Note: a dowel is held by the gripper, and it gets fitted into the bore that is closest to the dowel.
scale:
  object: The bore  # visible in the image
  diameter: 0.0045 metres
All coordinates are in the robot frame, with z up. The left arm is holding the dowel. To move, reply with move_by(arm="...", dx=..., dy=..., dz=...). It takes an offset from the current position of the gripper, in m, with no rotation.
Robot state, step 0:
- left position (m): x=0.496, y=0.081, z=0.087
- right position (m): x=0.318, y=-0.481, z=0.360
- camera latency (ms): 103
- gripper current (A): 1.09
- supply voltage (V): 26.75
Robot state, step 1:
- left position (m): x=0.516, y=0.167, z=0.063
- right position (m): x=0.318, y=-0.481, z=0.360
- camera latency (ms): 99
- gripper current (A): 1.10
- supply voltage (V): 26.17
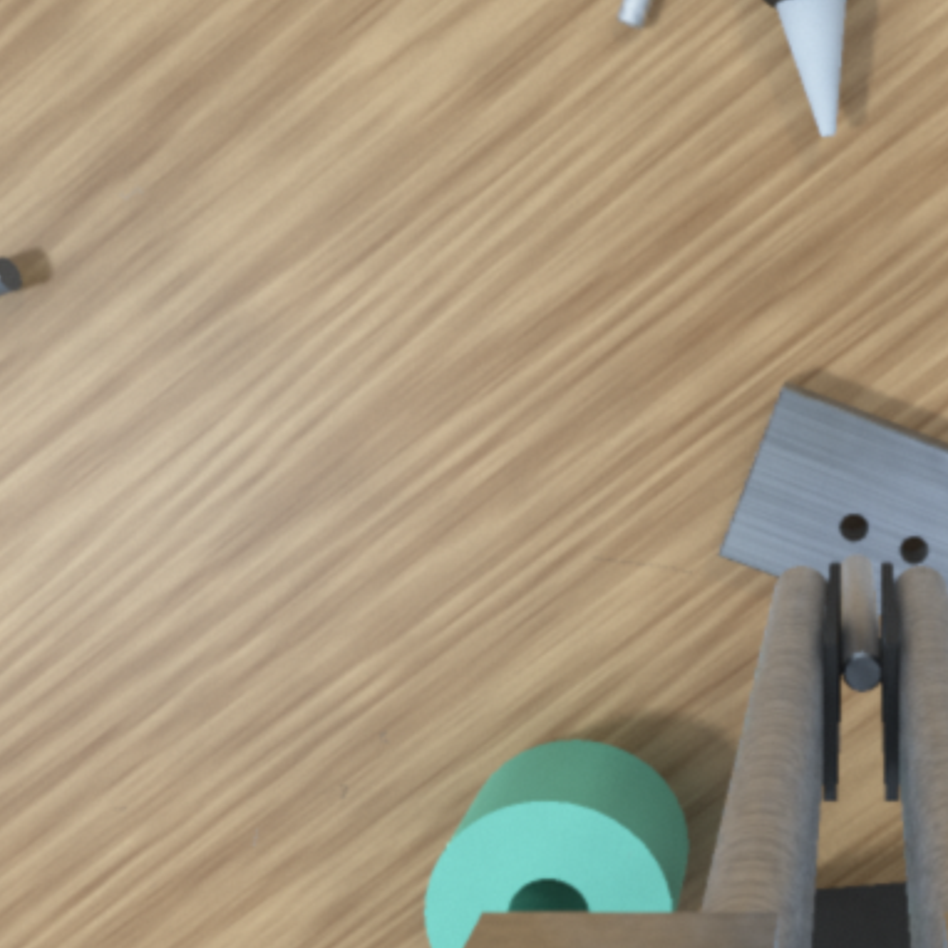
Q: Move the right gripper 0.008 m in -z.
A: move_by(arm="right", dx=0.000, dy=0.000, dz=-0.008)
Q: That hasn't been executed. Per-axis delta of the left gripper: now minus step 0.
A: x=0.020, y=0.086, z=-0.024
